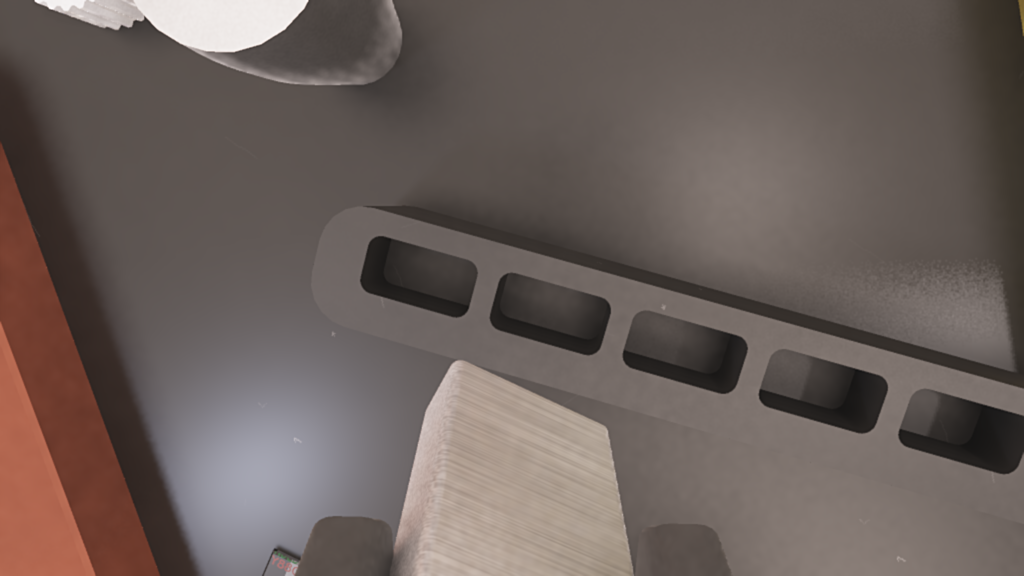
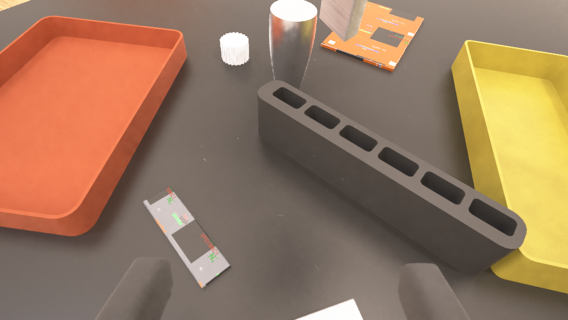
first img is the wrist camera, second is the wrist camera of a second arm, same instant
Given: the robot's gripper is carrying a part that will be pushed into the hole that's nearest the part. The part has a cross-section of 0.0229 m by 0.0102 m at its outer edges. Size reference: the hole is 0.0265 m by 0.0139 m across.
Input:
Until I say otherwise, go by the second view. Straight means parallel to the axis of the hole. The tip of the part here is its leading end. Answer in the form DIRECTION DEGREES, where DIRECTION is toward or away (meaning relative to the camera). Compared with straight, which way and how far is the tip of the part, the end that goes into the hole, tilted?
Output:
away 17
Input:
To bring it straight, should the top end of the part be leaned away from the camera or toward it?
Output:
Lean it 17 degrees away from the camera.
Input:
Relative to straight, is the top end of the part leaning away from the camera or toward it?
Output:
It leans 17 degrees toward the camera.
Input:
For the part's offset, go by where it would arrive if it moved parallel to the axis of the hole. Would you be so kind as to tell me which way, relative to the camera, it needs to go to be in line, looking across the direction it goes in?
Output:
Away from the camera
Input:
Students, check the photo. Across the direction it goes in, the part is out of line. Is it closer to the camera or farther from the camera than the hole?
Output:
Closer
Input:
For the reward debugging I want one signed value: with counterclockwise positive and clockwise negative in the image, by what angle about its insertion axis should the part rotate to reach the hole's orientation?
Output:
13°
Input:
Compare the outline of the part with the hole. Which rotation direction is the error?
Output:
Clockwise
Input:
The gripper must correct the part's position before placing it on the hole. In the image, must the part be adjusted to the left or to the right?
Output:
To the right
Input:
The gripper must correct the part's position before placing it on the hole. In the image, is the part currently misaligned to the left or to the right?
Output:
To the left
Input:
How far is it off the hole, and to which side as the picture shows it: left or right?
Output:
1.4 mm to the left
